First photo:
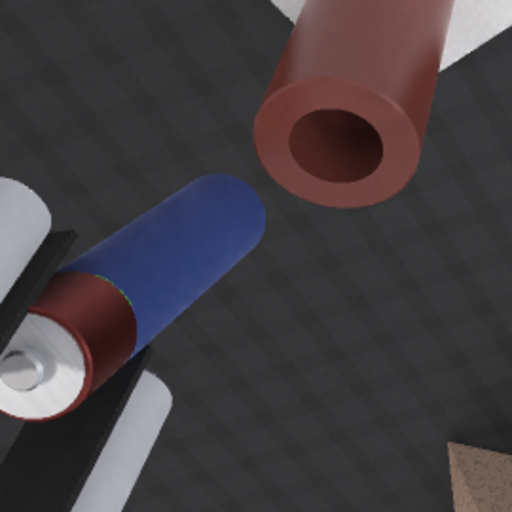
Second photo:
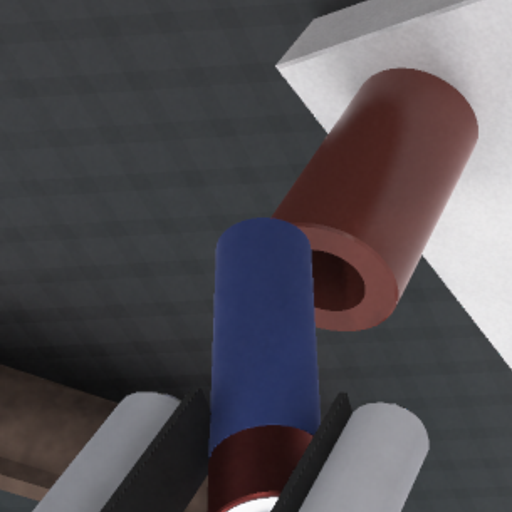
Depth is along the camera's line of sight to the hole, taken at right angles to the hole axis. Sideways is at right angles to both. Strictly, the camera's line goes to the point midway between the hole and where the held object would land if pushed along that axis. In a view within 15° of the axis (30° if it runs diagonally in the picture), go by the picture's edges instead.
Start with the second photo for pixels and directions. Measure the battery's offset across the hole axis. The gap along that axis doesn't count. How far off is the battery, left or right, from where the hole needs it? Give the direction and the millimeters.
8 mm left
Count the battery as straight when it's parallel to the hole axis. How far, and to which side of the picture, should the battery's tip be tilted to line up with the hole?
19° to the right
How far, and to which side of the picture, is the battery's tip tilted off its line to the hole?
19° to the left
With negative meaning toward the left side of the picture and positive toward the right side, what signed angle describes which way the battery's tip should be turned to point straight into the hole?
+19°
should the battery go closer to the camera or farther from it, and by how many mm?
farther from the camera, 10 mm
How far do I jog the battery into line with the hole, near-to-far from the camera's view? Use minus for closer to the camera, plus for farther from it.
+10 mm
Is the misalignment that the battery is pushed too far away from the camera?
No
